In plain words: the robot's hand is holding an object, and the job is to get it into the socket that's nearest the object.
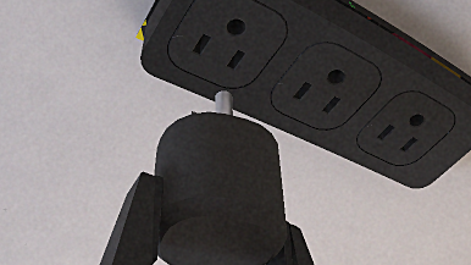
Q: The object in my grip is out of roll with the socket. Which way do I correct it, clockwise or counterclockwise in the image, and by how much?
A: Clockwise, by 11°.
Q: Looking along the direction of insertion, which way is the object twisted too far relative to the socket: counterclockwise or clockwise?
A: counterclockwise
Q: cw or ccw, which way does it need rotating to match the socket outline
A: cw
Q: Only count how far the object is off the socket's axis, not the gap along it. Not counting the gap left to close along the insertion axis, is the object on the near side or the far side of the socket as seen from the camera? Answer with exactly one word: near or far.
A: far
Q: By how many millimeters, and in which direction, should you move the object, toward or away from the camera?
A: 5.7 mm toward the camera
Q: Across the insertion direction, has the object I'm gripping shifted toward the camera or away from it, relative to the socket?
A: It has shifted away from the camera.
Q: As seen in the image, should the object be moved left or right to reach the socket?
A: Right
